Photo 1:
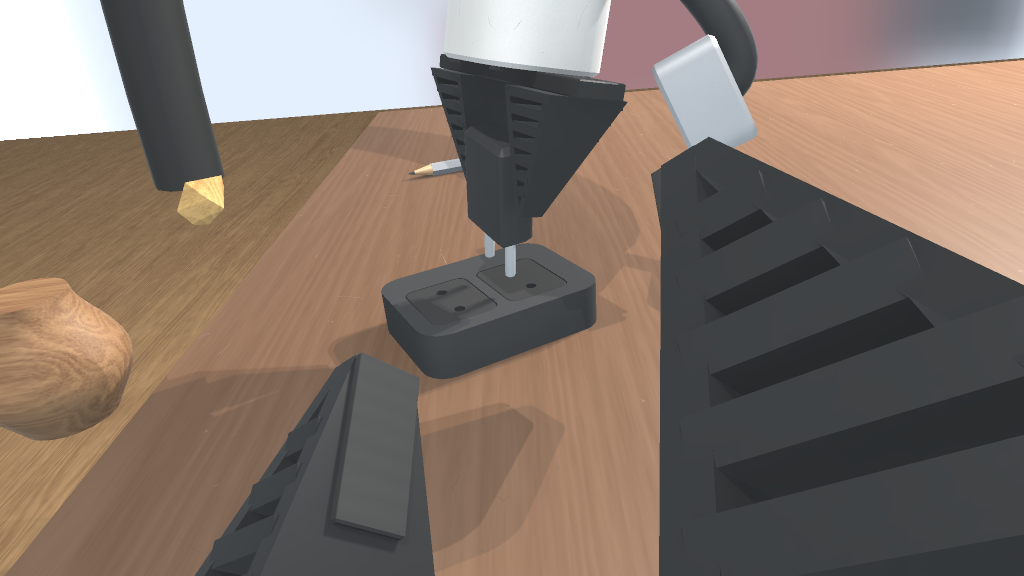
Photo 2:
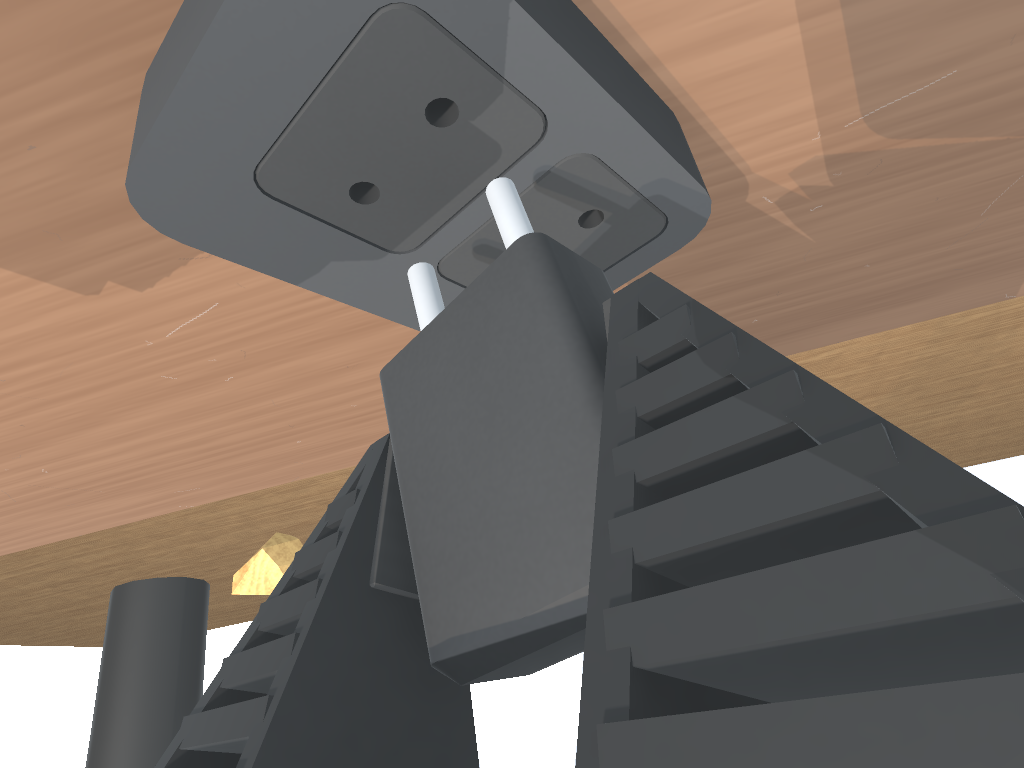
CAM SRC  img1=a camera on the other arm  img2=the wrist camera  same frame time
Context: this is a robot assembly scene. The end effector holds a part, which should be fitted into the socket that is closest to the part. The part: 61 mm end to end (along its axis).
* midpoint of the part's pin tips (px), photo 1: (499, 265)
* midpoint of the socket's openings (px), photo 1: (520, 278)
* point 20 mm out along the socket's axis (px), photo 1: (517, 238)
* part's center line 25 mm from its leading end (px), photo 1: (499, 215)
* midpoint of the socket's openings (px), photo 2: (401, 155)
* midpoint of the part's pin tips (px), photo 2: (457, 231)
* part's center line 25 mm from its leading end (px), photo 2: (497, 358)
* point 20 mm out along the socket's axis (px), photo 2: (412, 260)
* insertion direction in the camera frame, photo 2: [-0.16, -0.88, 0.45]
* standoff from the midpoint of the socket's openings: 10 mm
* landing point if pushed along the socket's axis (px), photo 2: (450, 185)
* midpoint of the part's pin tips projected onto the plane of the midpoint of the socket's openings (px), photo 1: (501, 284)
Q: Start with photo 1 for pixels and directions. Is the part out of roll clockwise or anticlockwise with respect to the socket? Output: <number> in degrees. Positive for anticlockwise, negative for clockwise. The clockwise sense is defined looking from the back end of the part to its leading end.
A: 0
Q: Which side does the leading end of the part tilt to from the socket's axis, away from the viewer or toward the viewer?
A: away
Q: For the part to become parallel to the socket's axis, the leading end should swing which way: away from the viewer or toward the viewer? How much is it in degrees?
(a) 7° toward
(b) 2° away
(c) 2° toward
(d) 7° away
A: a
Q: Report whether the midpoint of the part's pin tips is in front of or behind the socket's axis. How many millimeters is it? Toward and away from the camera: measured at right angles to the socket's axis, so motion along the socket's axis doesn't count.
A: 5 mm in front
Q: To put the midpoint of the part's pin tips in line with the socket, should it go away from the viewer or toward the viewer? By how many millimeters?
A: 5 mm away
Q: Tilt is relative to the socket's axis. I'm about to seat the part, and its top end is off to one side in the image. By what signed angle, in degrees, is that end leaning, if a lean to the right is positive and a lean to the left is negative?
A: 4°
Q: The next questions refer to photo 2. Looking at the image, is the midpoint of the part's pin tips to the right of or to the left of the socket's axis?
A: right
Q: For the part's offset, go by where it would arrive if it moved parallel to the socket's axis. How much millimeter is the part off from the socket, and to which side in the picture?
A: 7 mm to the right
